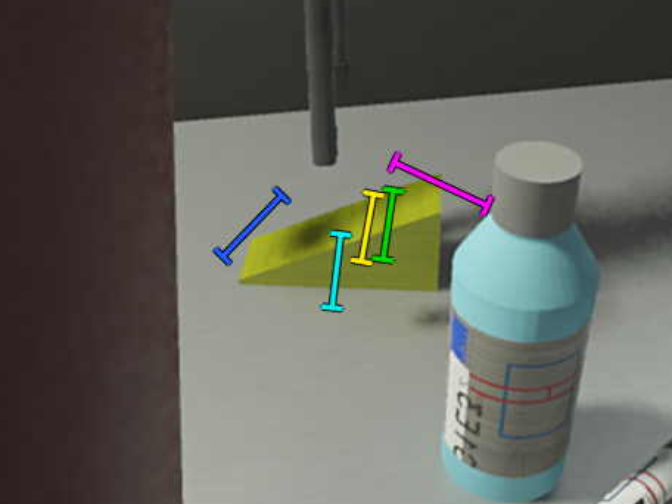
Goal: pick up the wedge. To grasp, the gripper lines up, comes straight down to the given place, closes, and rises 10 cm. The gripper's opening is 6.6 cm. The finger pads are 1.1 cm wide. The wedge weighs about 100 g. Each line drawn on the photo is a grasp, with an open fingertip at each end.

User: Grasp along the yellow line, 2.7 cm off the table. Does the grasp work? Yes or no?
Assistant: Yes
